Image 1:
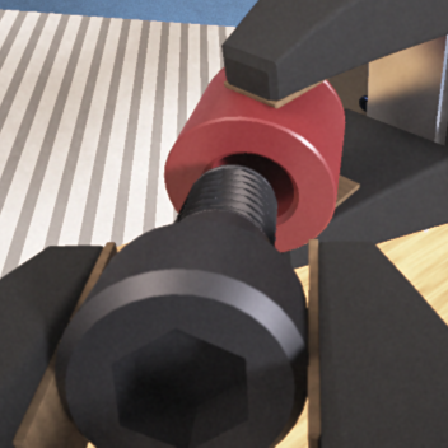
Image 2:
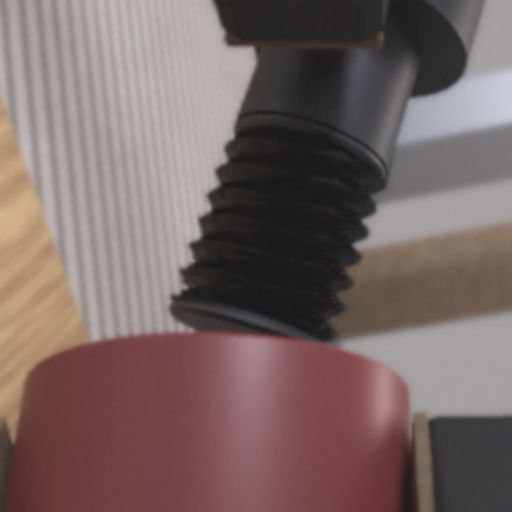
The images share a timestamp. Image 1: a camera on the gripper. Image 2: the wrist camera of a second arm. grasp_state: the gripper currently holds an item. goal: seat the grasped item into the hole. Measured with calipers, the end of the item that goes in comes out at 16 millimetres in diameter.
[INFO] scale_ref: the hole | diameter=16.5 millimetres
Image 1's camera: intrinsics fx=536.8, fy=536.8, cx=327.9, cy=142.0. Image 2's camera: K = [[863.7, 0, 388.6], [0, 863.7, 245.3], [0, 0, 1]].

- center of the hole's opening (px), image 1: (249, 192)
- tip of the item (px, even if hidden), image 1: (232, 205)
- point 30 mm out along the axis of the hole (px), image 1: (203, 329)
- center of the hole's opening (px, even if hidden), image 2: (224, 392)
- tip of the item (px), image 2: (247, 339)
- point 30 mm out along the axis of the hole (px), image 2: (243, 105)
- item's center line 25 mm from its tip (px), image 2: (327, 100)
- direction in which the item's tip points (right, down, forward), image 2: [-0.27, 0.92, -0.28]
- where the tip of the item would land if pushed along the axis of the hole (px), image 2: (244, 397)
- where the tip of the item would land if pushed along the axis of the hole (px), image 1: (239, 185)

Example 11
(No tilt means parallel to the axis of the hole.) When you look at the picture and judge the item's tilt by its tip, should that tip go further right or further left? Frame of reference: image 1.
The tip should go further right.

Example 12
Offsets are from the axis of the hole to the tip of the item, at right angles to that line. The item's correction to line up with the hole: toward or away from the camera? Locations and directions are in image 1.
Away

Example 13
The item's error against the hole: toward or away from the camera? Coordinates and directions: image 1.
Toward

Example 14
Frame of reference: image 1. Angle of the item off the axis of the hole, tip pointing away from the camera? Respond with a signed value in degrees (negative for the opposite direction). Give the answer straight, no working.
19
